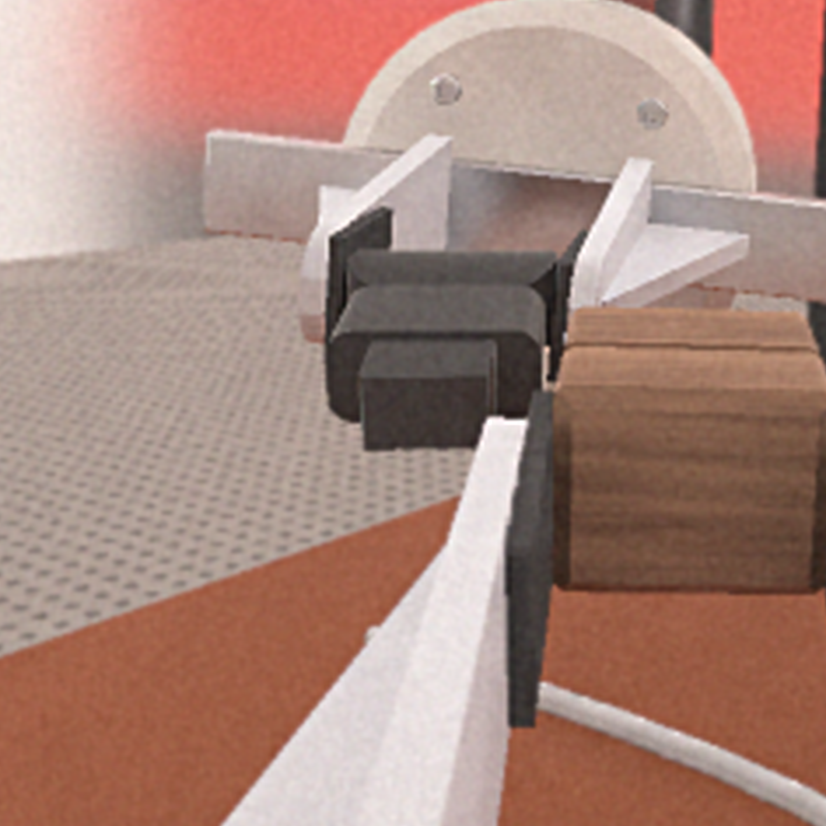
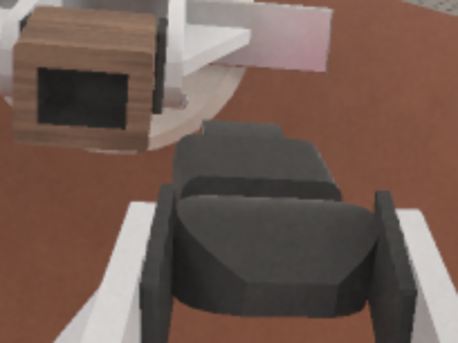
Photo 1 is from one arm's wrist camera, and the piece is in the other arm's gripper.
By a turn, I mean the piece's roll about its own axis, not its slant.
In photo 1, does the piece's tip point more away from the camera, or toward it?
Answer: Toward

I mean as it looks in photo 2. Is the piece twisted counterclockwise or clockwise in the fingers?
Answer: Clockwise

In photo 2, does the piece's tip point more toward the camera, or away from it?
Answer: Away
